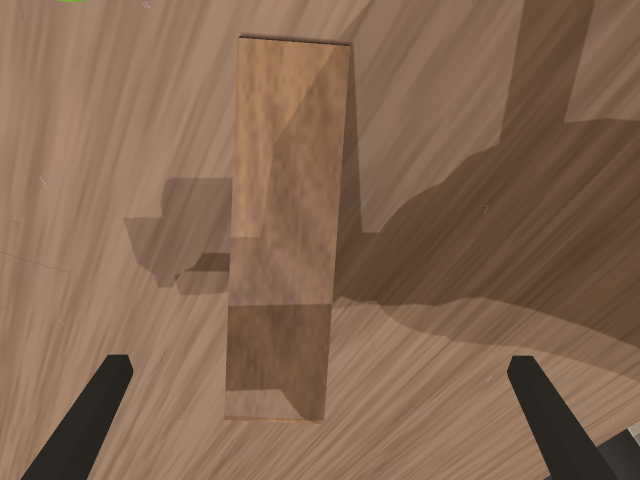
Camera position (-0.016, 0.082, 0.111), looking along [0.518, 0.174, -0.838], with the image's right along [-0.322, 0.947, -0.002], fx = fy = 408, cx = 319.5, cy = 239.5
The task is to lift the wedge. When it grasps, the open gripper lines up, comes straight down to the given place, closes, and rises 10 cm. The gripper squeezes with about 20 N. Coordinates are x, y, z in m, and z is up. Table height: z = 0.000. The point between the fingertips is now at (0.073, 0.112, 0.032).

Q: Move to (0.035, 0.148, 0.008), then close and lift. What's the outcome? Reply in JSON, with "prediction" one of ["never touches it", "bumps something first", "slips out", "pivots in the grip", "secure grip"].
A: {"prediction": "bumps something first"}
